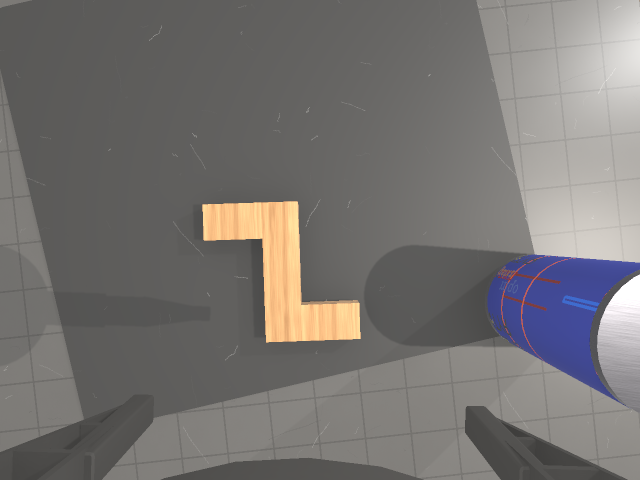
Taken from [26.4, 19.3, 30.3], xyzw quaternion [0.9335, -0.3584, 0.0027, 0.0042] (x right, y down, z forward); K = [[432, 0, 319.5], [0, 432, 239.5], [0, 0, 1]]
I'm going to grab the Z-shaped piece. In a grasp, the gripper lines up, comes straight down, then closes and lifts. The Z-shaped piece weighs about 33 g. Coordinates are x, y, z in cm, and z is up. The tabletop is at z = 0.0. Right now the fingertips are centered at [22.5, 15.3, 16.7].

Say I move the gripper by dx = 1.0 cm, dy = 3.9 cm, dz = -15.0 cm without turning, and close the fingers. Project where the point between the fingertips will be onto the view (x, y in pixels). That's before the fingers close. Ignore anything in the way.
[285, 267]

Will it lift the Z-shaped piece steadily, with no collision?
No.
